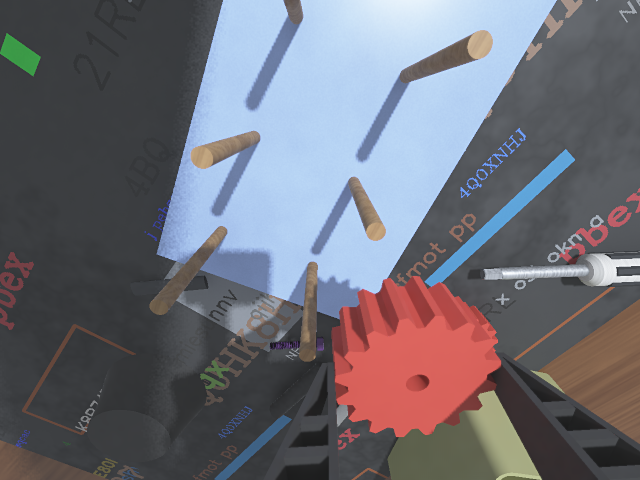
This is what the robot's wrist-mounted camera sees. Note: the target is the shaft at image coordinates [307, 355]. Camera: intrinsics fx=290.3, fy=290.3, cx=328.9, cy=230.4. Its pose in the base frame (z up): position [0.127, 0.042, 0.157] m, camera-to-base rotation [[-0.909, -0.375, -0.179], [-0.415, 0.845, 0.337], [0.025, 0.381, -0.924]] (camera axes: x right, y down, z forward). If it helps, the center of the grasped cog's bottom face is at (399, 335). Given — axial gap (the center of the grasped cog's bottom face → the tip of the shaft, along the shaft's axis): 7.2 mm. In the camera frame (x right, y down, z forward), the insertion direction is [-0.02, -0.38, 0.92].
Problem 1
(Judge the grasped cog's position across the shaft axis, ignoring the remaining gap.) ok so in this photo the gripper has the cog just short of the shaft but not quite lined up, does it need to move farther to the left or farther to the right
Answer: farther to the left

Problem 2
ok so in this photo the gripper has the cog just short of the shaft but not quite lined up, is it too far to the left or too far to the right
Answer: too far to the right

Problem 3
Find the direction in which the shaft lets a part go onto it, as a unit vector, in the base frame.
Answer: [0.00, 0.00, -1.00]

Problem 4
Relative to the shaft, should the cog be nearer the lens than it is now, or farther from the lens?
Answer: Farther

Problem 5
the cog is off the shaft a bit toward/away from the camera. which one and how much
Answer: toward, 11 mm

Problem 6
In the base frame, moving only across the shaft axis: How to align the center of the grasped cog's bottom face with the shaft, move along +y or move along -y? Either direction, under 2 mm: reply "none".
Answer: +y
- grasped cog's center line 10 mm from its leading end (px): (409, 360)
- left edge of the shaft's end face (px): (299, 356)
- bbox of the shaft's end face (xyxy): [299, 349, 315, 361]
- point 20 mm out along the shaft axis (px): (304, 408)
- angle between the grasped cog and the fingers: 1 degree
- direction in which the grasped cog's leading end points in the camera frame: [-0.04, -0.39, 0.92]
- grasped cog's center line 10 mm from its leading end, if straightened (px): (408, 360)
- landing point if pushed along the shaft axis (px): (394, 319)
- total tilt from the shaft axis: 1 degree
